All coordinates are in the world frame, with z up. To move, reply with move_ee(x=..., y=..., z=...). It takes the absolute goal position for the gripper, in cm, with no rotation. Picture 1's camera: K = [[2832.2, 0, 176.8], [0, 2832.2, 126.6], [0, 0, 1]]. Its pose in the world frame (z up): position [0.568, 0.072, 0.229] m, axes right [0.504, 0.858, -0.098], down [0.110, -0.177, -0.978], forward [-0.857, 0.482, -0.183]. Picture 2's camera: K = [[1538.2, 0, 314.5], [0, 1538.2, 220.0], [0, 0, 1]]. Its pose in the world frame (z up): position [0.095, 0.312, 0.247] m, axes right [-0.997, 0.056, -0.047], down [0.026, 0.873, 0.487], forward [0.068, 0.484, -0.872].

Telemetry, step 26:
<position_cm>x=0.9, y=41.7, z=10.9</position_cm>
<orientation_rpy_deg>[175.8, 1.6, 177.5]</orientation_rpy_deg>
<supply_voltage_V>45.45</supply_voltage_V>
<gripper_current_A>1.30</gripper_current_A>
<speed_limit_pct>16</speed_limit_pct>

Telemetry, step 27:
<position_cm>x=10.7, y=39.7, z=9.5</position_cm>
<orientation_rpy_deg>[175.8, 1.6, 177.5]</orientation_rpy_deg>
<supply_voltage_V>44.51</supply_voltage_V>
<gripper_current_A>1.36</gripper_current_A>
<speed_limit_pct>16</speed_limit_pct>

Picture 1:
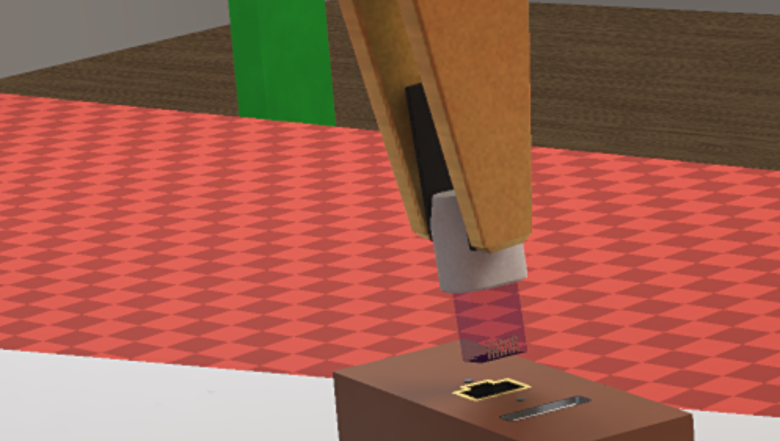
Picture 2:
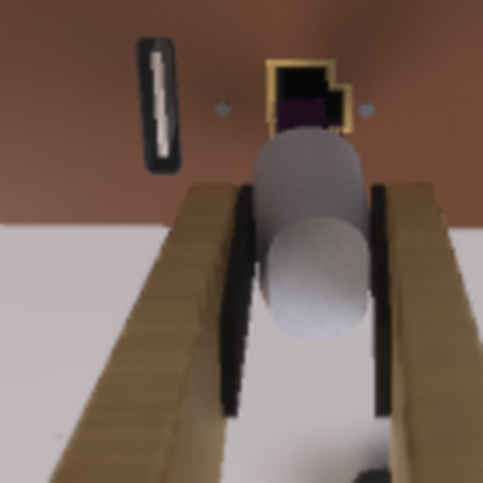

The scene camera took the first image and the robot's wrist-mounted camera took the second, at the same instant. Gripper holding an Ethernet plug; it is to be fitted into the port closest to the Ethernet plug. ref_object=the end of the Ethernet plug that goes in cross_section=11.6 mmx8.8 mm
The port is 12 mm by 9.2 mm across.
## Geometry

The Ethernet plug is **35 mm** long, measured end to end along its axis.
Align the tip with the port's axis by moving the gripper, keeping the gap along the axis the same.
move_ee(x=10.7, y=39.6, z=9.5)
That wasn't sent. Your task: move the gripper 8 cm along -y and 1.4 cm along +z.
move_ee(x=10.7, y=31.7, z=10.9)
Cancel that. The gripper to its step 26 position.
move_ee(x=0.9, y=41.7, z=10.9)
